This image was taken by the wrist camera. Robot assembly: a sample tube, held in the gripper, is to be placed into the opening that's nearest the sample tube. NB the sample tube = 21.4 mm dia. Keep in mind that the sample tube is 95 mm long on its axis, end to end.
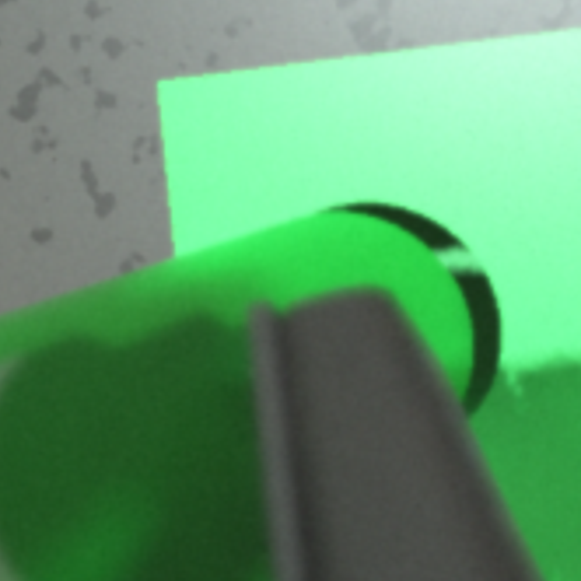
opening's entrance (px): (367, 331)
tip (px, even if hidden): (339, 341)
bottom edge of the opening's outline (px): (364, 458)
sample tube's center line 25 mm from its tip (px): (264, 394)
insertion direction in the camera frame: [0.41, -0.09, 0.91]
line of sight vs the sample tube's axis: 14°
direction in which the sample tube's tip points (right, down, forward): [0.40, -0.09, 0.91]
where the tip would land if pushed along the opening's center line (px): (355, 331)
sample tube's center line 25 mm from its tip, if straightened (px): (261, 393)
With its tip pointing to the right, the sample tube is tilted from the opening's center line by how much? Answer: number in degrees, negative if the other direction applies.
0
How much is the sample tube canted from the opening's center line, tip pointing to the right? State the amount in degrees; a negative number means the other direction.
0
